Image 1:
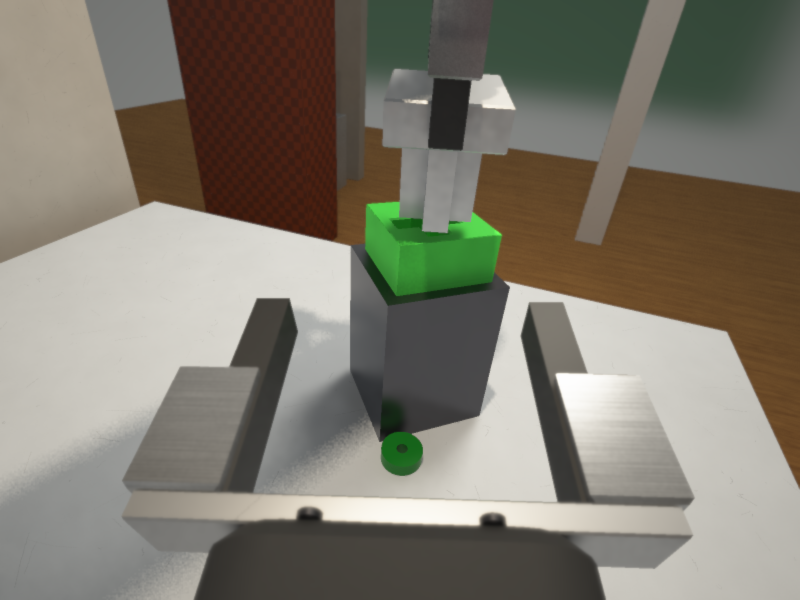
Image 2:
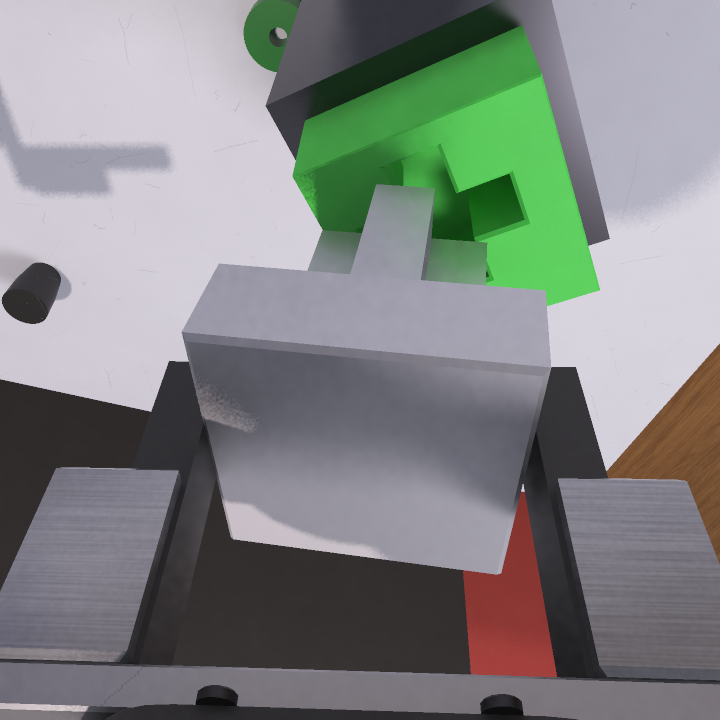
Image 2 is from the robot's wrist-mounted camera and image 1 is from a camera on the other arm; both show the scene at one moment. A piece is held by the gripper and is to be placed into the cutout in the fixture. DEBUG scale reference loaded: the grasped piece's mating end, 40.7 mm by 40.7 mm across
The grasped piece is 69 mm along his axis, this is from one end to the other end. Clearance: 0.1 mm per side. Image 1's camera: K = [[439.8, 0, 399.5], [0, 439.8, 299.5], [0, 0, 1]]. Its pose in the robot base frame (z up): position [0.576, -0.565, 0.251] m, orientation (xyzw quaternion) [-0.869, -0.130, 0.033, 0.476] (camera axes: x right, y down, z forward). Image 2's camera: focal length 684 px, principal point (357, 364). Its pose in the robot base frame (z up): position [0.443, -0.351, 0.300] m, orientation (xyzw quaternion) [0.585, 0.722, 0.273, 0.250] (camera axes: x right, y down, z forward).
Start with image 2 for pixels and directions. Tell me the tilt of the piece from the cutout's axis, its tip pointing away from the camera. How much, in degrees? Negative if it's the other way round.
2
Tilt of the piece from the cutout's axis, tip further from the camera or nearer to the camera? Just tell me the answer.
Further
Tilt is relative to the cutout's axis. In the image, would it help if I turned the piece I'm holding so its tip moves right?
No
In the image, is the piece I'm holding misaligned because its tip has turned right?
Yes
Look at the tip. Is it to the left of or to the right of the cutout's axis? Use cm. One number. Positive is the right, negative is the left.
-0.97
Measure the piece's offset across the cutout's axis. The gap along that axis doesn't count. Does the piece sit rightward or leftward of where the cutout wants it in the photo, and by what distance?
Leftward, 9.7 mm
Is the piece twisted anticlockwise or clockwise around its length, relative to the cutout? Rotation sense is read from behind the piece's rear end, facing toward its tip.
Clockwise
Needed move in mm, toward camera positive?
3.4 mm
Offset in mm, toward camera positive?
-3.4 mm
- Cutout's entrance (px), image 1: (426, 220)
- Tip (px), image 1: (434, 213)
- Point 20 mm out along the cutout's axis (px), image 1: (429, 188)
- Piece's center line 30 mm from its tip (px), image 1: (440, 163)
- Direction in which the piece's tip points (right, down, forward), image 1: [-0.04, 0.77, 0.64]
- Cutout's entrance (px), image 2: (439, 227)
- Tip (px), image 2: (402, 259)
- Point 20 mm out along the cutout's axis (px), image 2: (443, 273)
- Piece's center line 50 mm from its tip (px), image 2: (375, 399)
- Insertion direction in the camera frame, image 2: [0.04, -0.69, 0.73]
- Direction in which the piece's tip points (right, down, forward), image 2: [0.16, -0.67, 0.73]
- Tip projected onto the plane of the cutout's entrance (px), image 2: (402, 241)
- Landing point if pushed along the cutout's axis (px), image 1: (433, 227)
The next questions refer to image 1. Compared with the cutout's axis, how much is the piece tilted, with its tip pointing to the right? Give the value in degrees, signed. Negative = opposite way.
1
